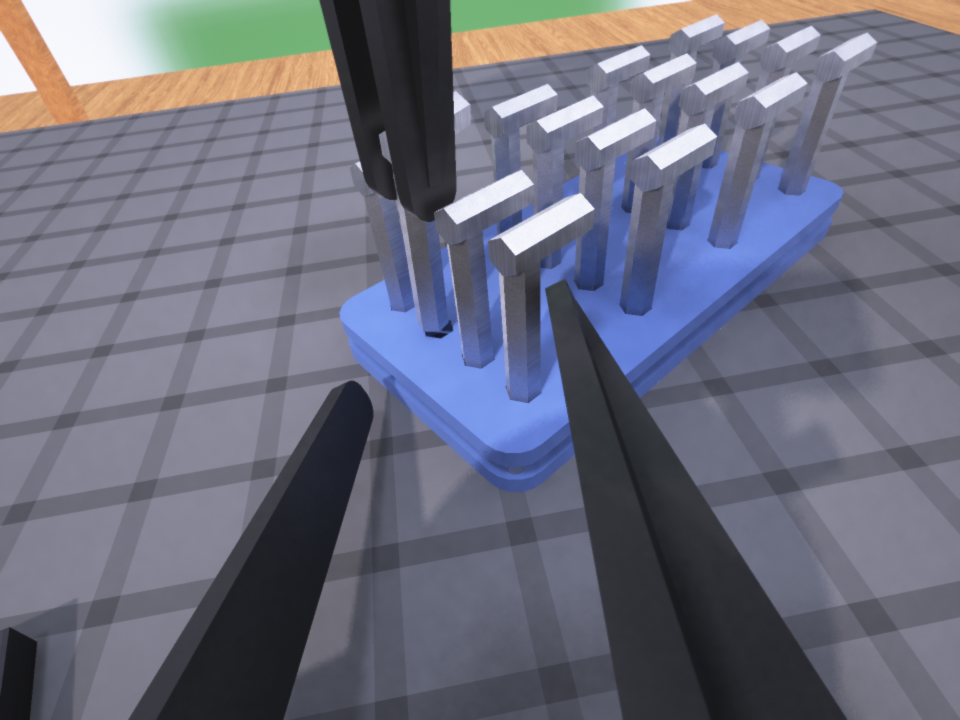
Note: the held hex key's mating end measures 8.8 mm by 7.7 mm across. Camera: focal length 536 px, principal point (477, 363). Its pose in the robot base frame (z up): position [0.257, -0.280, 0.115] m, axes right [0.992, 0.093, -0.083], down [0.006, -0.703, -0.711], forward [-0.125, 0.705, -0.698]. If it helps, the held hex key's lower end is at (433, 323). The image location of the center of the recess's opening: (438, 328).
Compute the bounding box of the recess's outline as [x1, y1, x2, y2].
[423, 318, 453, 338]

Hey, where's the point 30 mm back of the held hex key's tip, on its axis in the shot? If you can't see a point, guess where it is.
(420, 229)

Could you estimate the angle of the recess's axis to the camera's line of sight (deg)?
50.1°

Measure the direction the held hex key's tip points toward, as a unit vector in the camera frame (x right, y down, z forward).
[0.04, 0.70, 0.71]

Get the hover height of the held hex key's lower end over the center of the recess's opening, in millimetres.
3.1 mm

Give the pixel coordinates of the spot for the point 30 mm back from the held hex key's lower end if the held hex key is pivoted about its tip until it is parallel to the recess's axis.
(415, 228)

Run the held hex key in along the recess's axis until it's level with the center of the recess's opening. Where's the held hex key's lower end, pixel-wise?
(434, 332)

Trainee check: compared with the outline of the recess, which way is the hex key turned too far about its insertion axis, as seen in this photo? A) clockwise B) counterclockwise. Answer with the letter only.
B

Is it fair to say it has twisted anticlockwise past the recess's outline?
Yes

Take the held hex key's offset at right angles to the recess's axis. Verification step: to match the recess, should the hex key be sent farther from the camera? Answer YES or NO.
YES

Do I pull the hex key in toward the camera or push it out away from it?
Push it out away from the camera, 1.4 mm.

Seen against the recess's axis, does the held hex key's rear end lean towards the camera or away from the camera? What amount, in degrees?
towards, 1.5°

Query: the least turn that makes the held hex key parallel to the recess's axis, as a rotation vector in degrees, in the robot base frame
[-1, -2, 0]

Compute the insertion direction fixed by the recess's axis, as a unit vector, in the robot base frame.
[0.00, 0.00, -1.00]

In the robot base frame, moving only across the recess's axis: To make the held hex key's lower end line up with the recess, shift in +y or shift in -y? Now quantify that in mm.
+y, 1.7 mm

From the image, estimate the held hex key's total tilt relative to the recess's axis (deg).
2.6°
